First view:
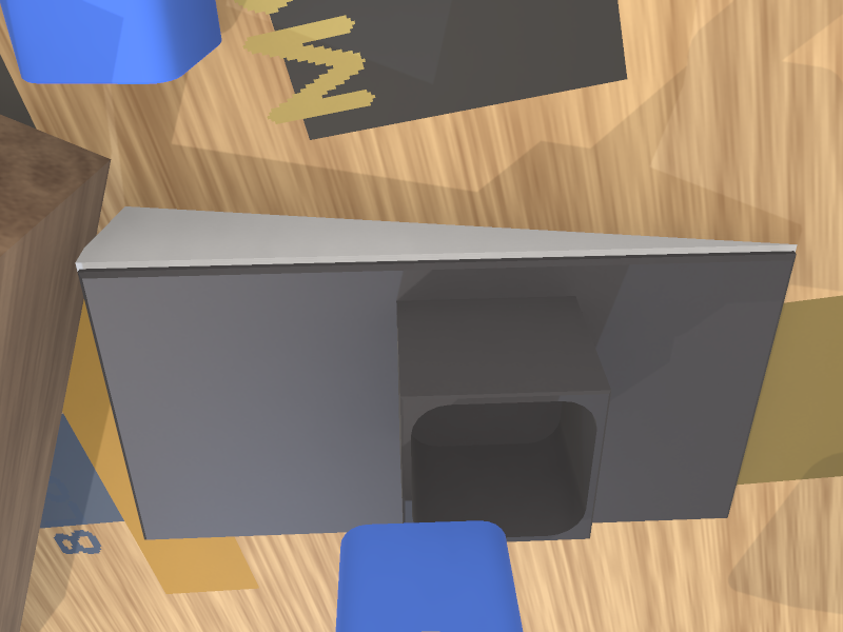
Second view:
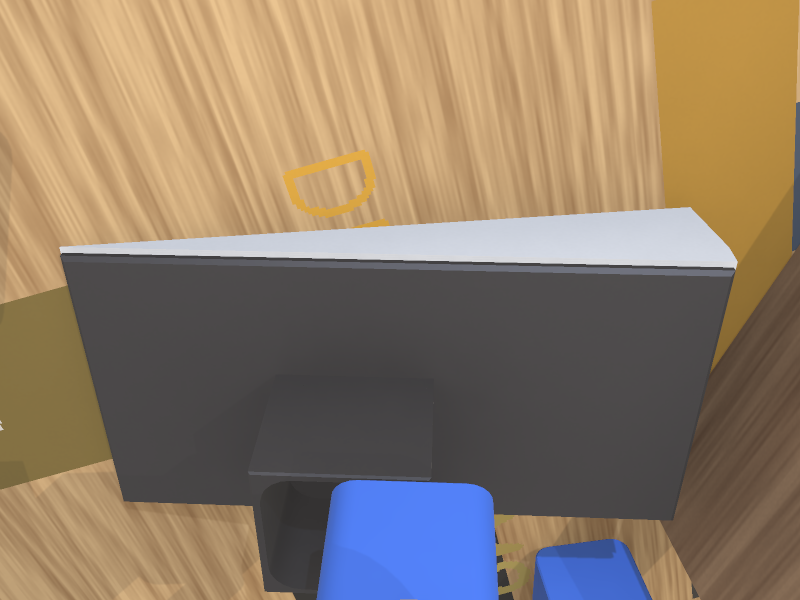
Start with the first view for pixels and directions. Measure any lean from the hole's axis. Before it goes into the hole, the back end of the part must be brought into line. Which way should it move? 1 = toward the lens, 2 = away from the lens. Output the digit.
2
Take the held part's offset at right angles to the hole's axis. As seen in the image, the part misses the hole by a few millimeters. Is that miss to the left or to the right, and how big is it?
To the left, 15 mm
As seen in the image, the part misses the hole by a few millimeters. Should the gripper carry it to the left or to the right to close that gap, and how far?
To the right, 15 mm
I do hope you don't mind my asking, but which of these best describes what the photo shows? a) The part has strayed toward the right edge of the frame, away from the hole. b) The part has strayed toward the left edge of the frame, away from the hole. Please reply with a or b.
b
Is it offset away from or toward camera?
Away
